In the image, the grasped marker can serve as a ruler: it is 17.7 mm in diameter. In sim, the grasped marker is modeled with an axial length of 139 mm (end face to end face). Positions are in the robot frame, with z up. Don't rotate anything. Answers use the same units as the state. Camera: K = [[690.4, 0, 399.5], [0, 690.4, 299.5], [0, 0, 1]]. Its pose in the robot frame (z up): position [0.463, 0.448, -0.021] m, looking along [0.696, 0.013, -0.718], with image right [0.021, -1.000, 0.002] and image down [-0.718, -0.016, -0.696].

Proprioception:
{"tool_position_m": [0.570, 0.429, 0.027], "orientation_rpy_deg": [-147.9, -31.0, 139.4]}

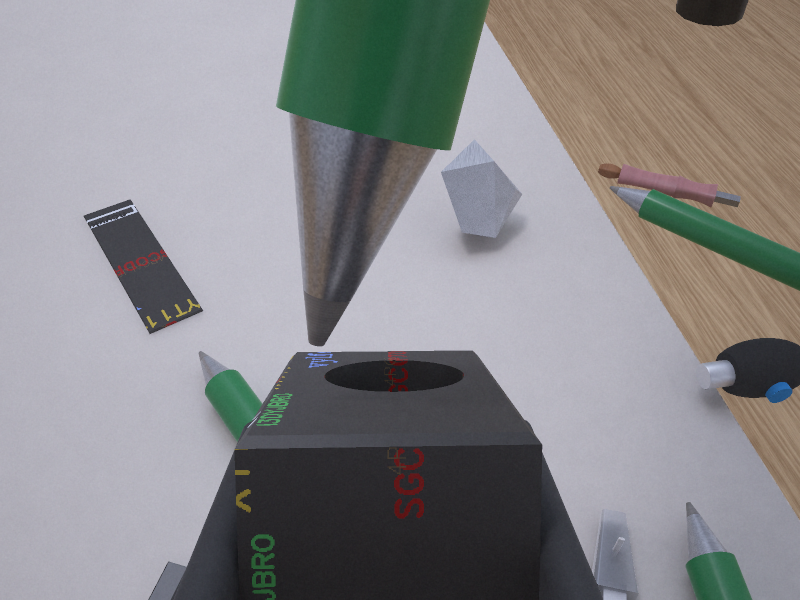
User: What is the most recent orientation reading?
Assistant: [-147.9, -31.0, 139.4]

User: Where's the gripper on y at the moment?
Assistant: 0.429

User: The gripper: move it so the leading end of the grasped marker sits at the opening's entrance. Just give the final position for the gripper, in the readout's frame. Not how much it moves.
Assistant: [0.577, 0.421, 0.012]
